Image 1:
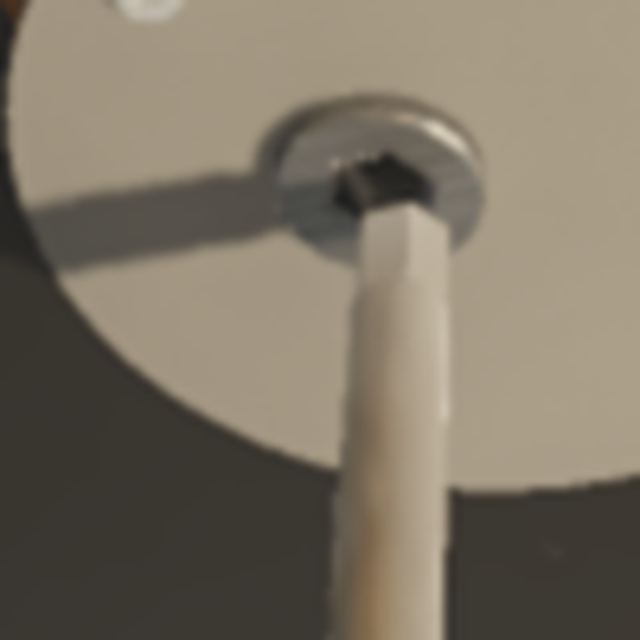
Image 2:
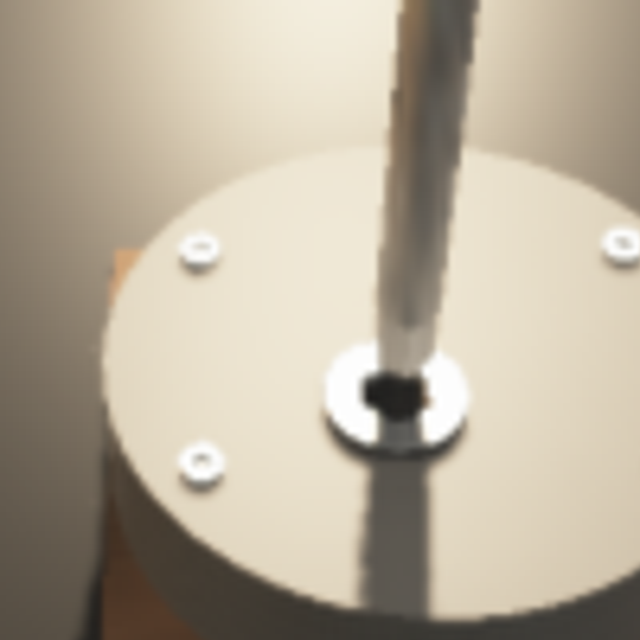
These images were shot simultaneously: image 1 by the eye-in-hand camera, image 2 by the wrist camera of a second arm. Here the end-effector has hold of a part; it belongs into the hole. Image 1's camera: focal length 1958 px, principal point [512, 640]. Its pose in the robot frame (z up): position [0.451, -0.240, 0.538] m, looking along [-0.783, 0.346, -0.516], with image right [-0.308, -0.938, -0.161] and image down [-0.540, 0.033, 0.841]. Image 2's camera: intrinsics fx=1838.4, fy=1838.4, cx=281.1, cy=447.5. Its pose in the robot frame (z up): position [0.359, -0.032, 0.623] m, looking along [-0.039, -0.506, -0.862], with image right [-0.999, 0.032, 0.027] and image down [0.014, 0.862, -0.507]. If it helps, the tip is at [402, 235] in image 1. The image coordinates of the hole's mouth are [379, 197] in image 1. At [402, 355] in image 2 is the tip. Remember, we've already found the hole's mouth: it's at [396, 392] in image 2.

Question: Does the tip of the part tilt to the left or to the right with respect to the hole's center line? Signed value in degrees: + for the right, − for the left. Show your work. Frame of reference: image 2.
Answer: Tip at [402, 355]
50 mm back along its center line: [433, 58]
If it were straight, that would be at [434, 59]
The difference has a component of 0.5 px to the left
At about 8.72 px/mm, that's 0.5 / 8.72 = 0.1 mm
Its rear end leans asin(0.1 / 50) = 0° that way
So: 0
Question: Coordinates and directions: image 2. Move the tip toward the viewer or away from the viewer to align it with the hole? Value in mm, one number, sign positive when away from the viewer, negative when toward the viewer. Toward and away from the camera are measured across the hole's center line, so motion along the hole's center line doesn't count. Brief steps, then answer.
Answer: Image 2: tip at [402, 355], hole at [396, 392]
Image 1: tip at [402, 235], hole at [379, 197]
Let g be the gap along the axis, d the offset away from image 2's camera, and s the offset to the right in image 2
s ≈ 0.4 mm
In image 2 it looks 5.0 mm out along the axis: 0.67 g + 0.74 d = 5.0
In image 1 it looks 2.3 mm across the axis (right is positive): 0.97 d + 0.26 s = 2.3
Solving: g = 5.0 mm, d = 2.3 mm
So: -2.3
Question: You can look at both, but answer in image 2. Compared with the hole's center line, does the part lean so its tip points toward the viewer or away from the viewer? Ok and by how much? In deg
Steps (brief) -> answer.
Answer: Tip at [402, 355]
50 mm back along its center line: [433, 58]
If it were straight, that would be at [434, 59]
The difference has a component of 0.4 px away from the viewer
At about 5.44 px/mm, that's 0.4 / 5.44 = 0.1 mm
Its rear end leans asin(0.1 / 50) = 0° that way
So: 0°
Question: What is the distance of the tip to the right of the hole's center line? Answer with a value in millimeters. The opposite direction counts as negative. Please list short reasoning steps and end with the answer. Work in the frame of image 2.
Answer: Tip at [402, 355], hole at [396, 392]
Gap along the axis ≈ 4.9 mm
Pushed straight in, it lands at [400, 380]
Its miss has a component of 3.1 px to the right
Scale that way ≈ 7.29 px/mm
Offset = 3.1 / 7.29 = 0.4 mm
So: +0.4
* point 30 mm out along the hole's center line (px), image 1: [365, 443]
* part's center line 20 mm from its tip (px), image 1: [395, 398]
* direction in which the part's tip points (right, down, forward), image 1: [0.00, -0.82, 0.57]
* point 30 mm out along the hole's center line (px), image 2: [412, 231]
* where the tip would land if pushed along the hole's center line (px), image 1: [404, 198]
